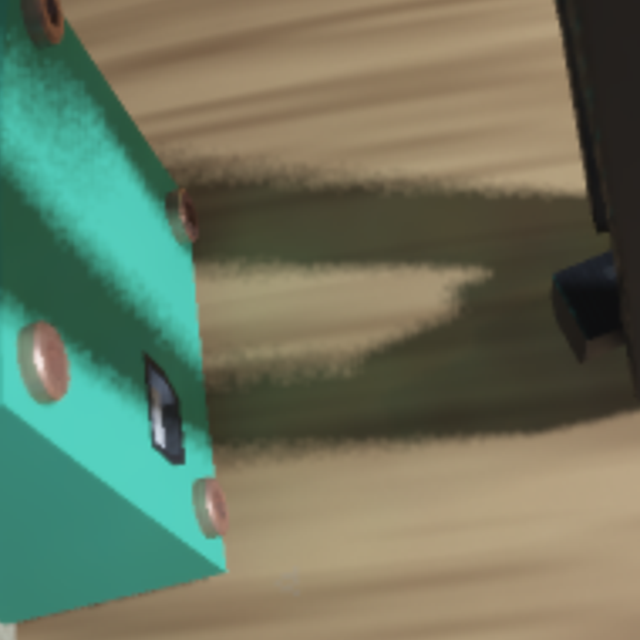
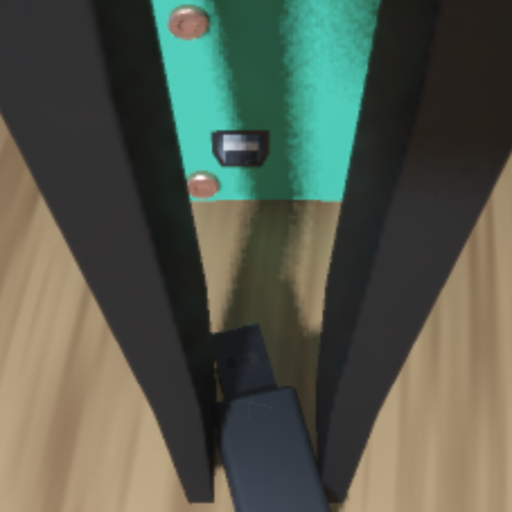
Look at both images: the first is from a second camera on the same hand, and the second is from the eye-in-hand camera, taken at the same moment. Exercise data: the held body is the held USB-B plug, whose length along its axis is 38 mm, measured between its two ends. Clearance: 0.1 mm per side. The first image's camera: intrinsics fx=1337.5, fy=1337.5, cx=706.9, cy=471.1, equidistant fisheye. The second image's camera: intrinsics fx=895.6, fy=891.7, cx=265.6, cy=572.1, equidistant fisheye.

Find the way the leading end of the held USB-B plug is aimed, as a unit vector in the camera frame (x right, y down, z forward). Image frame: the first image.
[-0.87, 0.41, -0.27]

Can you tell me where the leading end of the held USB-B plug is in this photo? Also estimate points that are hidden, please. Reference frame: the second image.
[233, 337]

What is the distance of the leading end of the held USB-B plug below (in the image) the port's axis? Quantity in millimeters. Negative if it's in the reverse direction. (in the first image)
1

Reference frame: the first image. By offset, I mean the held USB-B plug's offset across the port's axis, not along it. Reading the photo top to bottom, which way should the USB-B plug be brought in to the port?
Toward the top

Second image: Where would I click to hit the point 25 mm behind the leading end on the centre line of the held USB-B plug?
[274, 484]

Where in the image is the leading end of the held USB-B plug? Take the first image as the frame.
[567, 325]

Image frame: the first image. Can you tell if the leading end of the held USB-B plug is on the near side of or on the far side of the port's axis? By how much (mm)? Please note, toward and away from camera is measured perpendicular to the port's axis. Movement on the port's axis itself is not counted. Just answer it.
far side, 1 mm

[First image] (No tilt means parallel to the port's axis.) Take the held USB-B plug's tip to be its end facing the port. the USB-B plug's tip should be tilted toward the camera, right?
no

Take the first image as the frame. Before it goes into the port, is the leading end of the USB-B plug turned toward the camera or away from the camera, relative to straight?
toward

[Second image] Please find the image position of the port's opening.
[240, 149]

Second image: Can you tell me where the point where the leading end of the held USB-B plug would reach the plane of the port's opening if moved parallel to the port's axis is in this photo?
[238, 152]

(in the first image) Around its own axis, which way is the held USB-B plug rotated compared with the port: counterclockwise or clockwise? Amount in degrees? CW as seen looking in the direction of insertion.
0 degrees

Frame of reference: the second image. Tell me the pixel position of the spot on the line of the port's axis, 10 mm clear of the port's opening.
[240, 188]

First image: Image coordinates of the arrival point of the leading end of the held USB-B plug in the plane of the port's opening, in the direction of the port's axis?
[168, 422]

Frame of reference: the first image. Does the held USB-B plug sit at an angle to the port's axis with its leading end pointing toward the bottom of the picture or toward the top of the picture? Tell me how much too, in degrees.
down, 10 degrees

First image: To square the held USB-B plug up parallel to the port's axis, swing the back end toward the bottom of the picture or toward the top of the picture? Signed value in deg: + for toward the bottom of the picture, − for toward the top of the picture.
10

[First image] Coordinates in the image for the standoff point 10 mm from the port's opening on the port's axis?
[257, 391]

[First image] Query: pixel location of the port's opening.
[165, 414]
